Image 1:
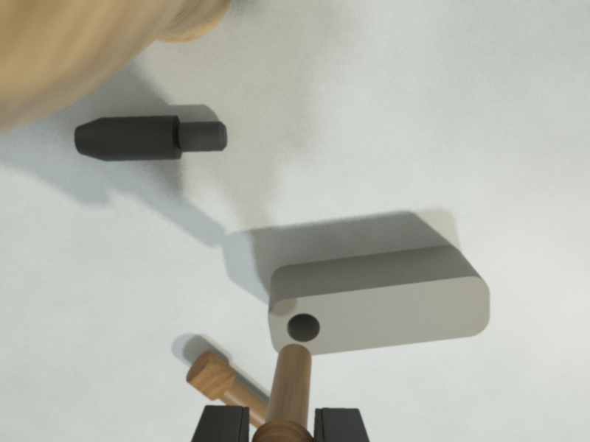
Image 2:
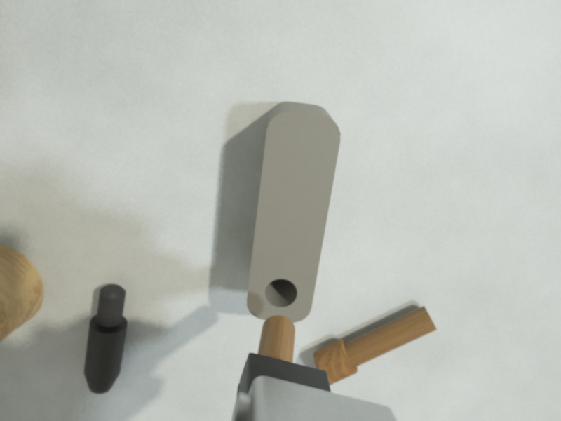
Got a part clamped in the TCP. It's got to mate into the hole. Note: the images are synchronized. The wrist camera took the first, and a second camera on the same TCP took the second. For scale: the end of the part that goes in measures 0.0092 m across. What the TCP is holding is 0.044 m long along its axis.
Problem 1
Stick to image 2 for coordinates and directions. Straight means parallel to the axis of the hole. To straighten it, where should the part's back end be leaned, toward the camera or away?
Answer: It should be leaned toward the camera.
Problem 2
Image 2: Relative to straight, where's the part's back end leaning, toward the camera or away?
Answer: It's leaning away from the camera.
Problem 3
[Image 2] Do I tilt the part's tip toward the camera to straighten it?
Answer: No.
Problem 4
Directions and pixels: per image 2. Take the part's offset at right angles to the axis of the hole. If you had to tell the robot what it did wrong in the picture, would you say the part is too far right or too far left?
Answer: I'd say it's too far left.
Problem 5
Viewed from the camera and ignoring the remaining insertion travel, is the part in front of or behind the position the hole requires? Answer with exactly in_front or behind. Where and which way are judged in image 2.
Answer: behind
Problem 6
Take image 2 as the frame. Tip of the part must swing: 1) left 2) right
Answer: 1
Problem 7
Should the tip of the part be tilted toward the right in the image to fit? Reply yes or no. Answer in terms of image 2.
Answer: no
